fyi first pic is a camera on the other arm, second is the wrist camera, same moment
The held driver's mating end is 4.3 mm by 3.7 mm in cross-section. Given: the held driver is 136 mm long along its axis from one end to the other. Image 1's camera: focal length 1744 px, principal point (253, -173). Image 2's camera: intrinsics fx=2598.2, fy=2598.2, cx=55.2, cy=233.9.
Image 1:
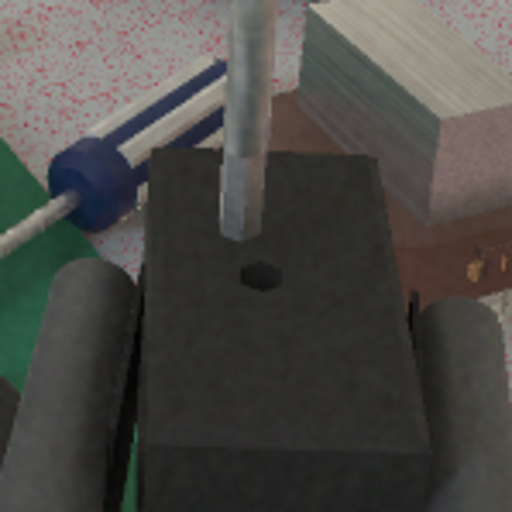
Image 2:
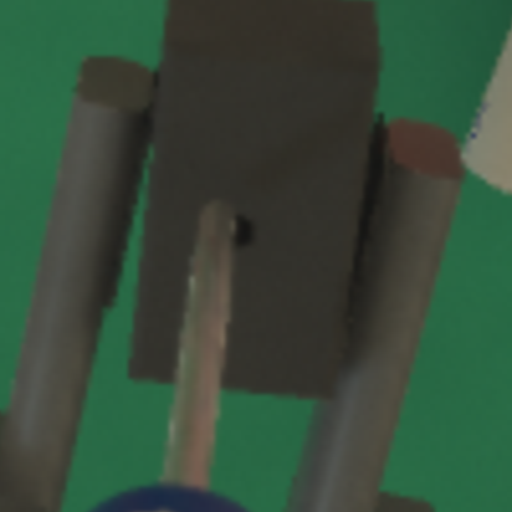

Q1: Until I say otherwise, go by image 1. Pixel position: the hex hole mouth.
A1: (261, 276)
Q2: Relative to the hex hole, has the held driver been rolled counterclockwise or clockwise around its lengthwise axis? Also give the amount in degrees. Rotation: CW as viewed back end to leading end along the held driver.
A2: Unclear from this view: somewhere between 6° clockwise and 22° counterclockwise. A closer look or another angle would help.
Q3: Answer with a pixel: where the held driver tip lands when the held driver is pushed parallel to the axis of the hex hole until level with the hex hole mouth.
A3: (236, 255)
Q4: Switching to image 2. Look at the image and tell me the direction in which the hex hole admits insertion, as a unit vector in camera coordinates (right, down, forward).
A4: [0.08, -0.39, 0.92]
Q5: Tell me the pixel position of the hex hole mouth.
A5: (236, 232)
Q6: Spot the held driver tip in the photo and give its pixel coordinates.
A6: (218, 215)
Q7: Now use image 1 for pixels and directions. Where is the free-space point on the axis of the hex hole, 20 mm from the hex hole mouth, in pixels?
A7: (280, 100)
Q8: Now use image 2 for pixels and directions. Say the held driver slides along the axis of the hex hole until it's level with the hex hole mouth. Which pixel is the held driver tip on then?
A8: (219, 205)
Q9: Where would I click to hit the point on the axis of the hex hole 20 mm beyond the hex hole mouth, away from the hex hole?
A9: (233, 305)
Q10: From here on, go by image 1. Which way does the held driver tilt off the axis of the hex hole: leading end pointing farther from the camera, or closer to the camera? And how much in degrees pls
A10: farther, 2°
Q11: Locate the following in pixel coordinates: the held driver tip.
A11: (239, 229)
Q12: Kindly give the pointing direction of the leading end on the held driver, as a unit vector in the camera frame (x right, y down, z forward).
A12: [-0.06, 0.90, 0.44]
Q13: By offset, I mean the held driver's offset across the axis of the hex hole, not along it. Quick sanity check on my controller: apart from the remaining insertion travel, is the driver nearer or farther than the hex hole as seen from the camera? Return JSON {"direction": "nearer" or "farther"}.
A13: {"direction": "farther"}
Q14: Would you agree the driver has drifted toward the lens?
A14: No
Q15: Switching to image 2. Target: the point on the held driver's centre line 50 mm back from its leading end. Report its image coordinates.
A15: (192, 428)
